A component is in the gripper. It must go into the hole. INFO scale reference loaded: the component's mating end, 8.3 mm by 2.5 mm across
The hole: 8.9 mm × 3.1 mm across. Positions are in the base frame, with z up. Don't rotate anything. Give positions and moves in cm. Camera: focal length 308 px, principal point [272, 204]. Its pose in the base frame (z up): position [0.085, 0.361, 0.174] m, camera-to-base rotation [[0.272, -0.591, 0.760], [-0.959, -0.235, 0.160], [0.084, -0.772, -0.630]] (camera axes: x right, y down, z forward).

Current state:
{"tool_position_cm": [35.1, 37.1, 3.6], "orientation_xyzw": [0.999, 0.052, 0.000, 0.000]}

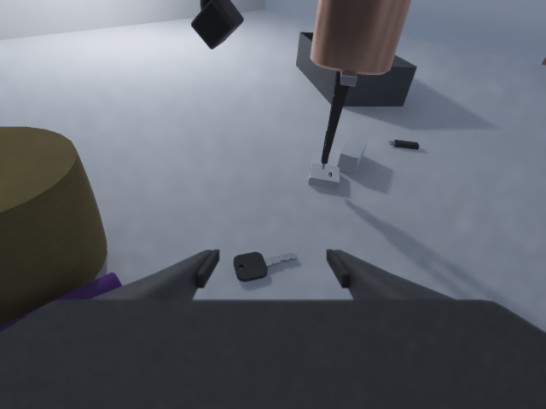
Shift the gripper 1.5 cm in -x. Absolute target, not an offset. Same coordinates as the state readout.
[33.6, 37.1, 3.6]
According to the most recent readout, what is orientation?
[0.999, 0.052, 0.000, 0.000]
